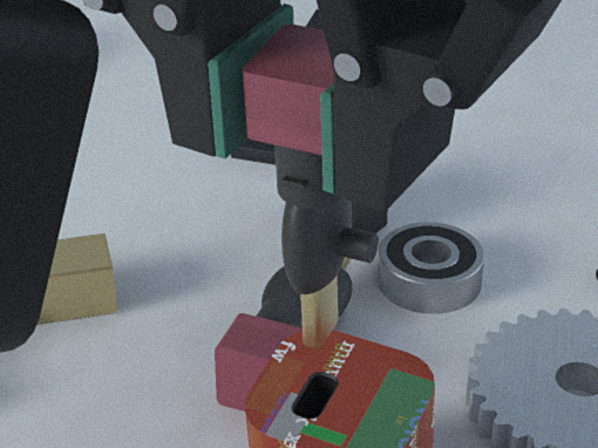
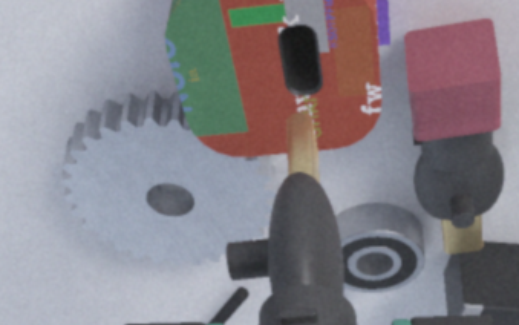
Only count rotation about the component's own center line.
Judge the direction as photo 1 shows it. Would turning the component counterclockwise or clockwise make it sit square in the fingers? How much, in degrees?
clockwise, 7°
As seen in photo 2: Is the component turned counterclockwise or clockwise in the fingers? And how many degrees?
counterclockwise, 7°
